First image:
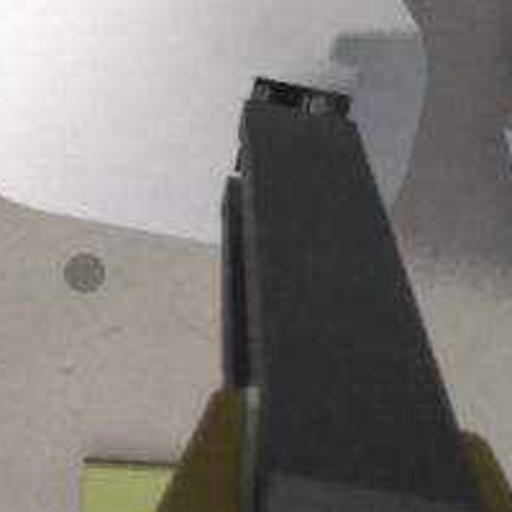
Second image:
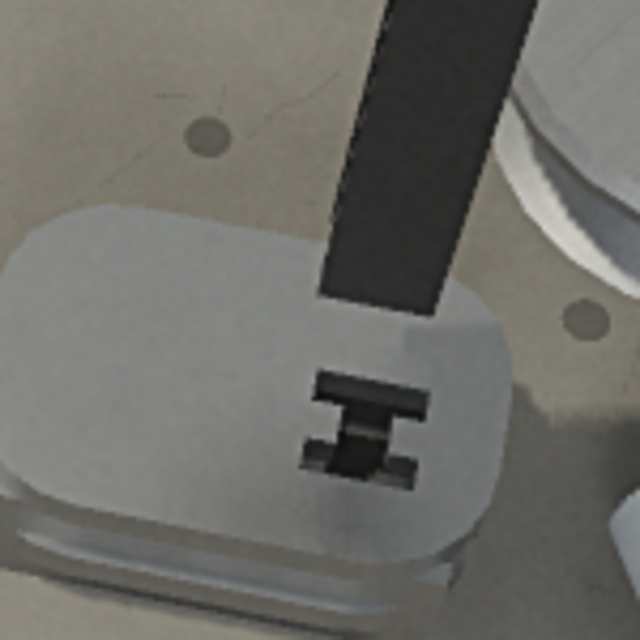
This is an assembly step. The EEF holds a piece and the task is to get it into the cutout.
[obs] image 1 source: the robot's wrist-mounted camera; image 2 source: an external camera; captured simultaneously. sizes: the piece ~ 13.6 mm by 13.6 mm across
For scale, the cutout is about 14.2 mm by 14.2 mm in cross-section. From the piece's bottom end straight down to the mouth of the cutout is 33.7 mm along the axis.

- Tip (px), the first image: [287, 163]
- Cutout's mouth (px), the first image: [293, 134]
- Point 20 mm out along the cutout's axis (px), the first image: [300, 174]
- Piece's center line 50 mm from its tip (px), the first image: [312, 320]
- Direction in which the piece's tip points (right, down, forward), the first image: [-0.08, -0.14, 0.99]
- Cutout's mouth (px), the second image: [365, 429]
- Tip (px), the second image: [383, 256]
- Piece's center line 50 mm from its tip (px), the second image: [454, 17]
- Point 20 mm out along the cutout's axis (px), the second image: [389, 354]
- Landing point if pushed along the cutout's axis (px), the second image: [344, 390]
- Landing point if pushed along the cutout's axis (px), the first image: [277, 96]

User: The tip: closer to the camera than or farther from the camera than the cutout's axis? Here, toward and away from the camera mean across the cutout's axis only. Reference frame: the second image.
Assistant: Farther

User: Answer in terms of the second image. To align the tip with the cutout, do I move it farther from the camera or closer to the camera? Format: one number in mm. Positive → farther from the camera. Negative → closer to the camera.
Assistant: -4

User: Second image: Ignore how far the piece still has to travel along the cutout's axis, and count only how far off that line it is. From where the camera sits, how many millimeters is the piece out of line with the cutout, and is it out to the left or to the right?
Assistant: 4 mm, to the left

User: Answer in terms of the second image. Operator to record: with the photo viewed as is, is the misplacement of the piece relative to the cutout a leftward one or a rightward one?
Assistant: Leftward

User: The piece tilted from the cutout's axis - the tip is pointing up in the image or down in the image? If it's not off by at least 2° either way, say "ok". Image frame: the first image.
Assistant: ok
